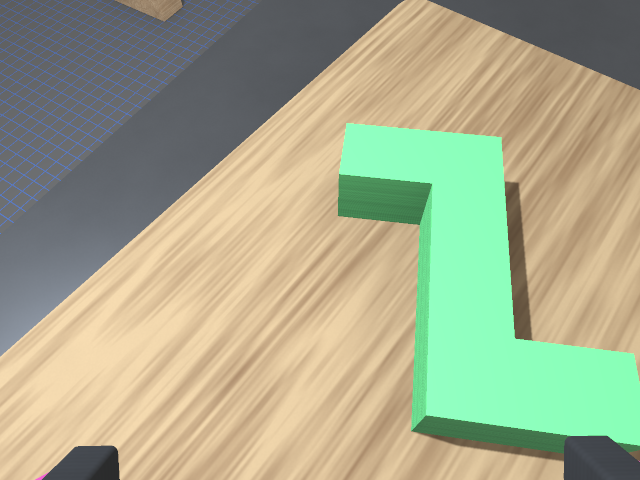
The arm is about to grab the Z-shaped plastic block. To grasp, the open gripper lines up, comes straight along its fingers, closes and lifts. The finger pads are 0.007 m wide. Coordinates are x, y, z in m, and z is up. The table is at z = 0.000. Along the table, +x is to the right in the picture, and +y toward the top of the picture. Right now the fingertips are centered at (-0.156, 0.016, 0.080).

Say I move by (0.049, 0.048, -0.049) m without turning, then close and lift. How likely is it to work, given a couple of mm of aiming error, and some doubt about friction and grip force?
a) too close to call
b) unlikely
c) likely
c

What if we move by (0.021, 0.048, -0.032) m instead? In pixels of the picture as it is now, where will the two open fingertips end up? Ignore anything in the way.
(260, 304) and (546, 297)

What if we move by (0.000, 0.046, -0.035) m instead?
(194, 315) and (477, 308)

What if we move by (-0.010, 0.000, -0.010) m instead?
(93, 472) and (496, 464)
